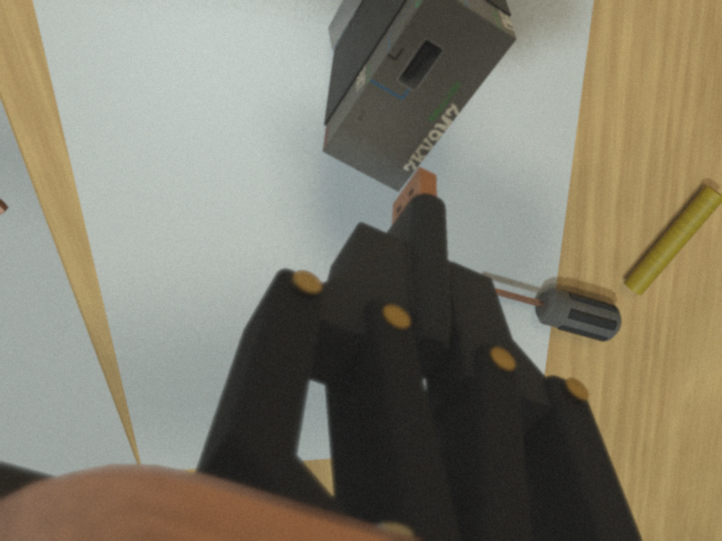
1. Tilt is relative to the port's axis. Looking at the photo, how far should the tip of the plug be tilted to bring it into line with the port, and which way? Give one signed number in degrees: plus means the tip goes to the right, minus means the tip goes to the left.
-2°
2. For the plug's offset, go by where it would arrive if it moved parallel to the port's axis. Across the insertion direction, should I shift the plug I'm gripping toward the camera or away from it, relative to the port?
I should shift it toward the camera.
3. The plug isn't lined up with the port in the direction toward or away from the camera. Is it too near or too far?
Too far
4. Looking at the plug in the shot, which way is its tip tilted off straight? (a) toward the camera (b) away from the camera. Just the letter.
a
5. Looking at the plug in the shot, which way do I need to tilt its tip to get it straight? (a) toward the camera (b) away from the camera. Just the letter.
b
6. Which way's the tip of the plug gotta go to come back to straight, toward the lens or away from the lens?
Away
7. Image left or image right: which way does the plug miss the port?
Image left
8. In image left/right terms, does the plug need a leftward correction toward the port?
No
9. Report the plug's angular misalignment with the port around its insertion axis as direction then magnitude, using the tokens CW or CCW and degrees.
CCW 4
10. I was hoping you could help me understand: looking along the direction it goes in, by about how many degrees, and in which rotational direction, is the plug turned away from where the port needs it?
4° counterclockwise
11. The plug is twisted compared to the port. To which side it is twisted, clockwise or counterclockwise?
Counterclockwise
